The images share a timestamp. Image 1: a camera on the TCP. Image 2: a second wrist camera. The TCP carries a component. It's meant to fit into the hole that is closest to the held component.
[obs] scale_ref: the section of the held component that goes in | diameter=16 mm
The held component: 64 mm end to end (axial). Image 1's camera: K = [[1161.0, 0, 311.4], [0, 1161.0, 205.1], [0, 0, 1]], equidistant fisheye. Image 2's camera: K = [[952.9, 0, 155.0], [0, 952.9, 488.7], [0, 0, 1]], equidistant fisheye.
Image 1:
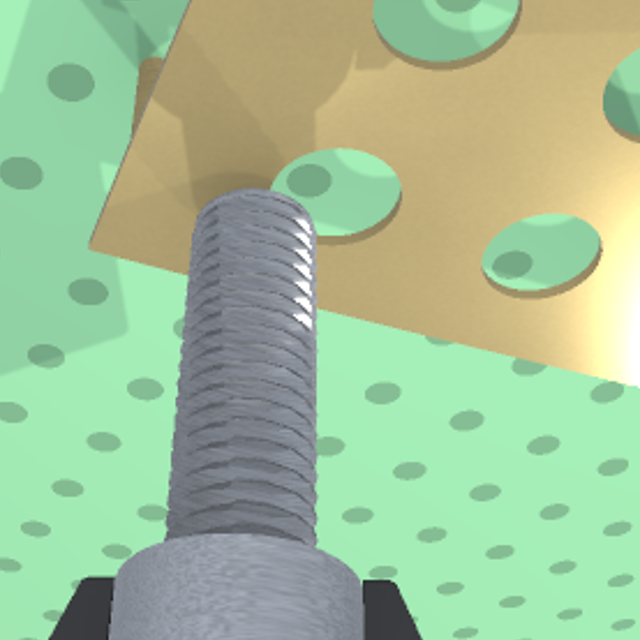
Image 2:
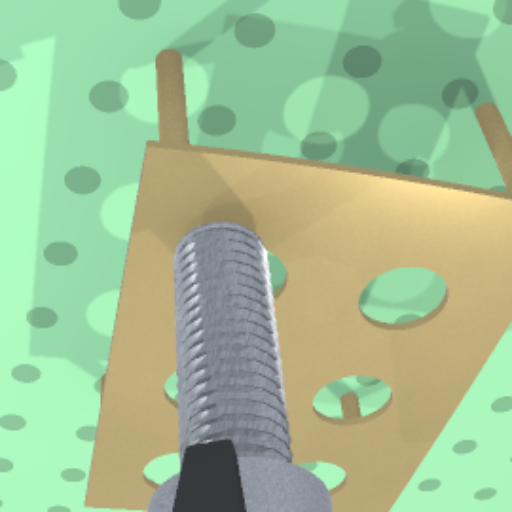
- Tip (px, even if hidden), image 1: x=254, y=229
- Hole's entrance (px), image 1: x=335, y=198
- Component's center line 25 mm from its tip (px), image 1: x=247, y=386
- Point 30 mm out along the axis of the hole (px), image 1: x=350, y=383
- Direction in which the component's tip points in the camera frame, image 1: [0.00, -0.69, 0.72]
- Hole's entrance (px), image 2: x=239, y=280
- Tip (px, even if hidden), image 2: x=220, y=255
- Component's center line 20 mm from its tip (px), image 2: x=227, y=340
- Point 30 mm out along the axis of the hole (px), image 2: x=254, y=414
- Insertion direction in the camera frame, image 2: [-0.02, -0.84, 0.54]
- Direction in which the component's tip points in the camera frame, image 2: [-0.01, -0.82, 0.57]
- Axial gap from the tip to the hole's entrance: 3.6 mm
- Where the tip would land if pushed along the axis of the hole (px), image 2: x=218, y=240
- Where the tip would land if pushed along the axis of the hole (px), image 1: x=254, y=210

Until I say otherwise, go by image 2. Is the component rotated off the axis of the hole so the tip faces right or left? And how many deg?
1 degree right

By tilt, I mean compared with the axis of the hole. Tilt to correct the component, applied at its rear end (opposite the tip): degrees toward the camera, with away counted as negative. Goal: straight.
-2°

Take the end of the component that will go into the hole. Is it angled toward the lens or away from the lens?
Away from the lens

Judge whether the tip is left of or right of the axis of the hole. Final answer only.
Left

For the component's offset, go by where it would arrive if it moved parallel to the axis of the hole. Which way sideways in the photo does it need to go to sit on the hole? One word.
right

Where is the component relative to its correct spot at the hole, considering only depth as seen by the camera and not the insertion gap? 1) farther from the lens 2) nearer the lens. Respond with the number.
2

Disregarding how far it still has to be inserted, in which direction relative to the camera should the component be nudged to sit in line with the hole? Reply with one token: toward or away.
away
